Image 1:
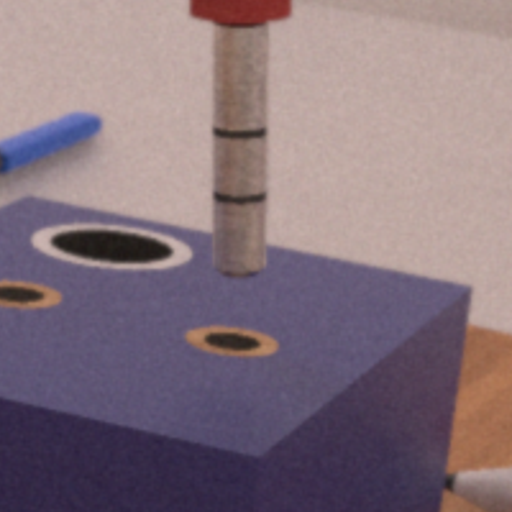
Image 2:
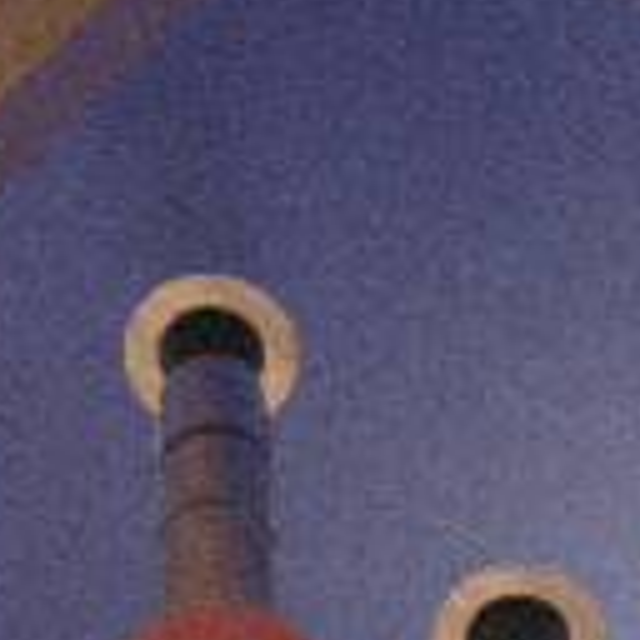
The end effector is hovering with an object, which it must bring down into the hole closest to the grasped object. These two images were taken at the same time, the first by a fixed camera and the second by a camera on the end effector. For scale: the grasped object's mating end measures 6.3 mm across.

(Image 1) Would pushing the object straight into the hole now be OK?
Not yet. Tilt the object's back end 6° right, pivoting on its tip. Shift the object 2 mm away from the camera. Then slide it straight in.
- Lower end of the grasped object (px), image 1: (239,272)
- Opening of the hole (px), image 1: (232,341)
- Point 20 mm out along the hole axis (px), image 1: (249,177)
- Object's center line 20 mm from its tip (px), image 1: (239,102)
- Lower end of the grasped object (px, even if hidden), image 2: (212,394)
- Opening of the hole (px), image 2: (210,354)
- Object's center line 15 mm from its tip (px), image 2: (215,532)
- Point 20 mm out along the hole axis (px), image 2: (181,513)
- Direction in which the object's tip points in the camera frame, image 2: [-0.01, -0.37, 0.93]
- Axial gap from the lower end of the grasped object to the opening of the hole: 9 mm
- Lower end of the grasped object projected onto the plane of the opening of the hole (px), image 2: (224,329)
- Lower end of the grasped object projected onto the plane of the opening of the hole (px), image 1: (231,346)
